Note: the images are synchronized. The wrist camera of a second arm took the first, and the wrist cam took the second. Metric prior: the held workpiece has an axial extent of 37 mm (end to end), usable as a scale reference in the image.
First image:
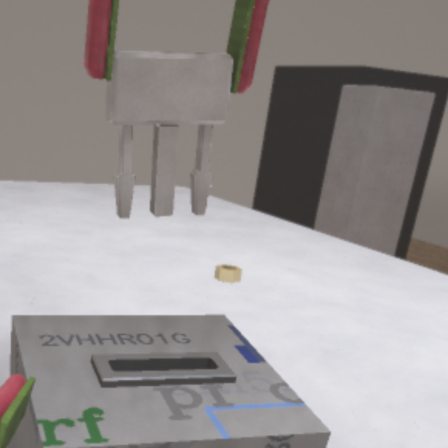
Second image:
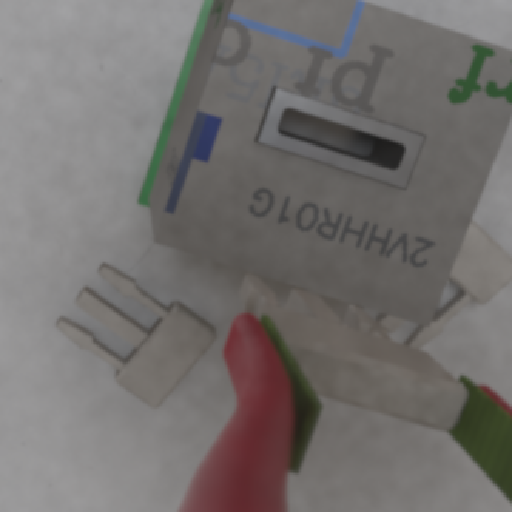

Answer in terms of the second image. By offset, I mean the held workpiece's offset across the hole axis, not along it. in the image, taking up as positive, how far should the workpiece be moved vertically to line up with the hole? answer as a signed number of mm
+25 mm

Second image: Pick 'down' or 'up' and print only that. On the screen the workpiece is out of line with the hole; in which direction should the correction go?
up

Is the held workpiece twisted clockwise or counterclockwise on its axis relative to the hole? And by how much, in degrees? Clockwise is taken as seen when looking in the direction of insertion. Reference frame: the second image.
0.9 degrees clockwise

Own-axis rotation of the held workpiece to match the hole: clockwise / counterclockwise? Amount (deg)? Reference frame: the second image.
0.9 degrees counterclockwise

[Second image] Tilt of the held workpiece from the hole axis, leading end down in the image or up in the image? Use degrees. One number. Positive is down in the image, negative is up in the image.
-1.7

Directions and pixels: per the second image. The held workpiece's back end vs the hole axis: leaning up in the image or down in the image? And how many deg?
1.7 degrees down

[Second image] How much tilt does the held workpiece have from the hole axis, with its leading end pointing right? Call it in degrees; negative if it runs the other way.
-4.5

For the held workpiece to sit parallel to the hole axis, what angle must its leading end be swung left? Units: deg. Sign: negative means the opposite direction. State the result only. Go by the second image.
-4.5

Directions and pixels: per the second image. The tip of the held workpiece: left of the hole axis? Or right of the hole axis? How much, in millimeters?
12 mm left

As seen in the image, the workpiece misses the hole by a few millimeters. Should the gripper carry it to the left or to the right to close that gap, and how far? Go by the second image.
To the right, 12 mm

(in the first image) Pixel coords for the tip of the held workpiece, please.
(161, 214)

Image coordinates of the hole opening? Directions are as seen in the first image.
(163, 364)

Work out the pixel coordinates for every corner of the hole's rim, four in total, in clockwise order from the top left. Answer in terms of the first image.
(106, 359), (211, 357), (220, 368), (112, 372)

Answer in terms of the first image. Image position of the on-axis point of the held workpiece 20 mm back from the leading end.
(166, 131)

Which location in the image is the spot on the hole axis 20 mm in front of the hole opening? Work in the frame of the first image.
(176, 284)

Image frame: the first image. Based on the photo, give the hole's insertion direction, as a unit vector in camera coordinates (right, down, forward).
[-0.11, 0.88, 0.46]

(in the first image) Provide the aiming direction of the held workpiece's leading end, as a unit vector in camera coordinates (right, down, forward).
[-0.03, 0.88, 0.48]

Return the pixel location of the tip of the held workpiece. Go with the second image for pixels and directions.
(300, 301)

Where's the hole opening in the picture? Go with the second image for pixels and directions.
(341, 139)

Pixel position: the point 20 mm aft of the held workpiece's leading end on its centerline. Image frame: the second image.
(334, 342)

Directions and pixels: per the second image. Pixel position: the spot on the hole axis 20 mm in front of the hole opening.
(367, 151)

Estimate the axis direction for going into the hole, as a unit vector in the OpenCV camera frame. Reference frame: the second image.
[-0.01, -0.18, 0.98]

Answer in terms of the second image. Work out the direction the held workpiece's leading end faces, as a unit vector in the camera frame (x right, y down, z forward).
[-0.09, -0.21, 0.97]

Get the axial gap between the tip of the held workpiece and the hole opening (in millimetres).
27

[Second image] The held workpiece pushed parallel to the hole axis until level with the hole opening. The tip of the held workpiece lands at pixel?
(275, 262)

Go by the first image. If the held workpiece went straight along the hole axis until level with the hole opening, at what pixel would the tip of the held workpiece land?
(147, 313)
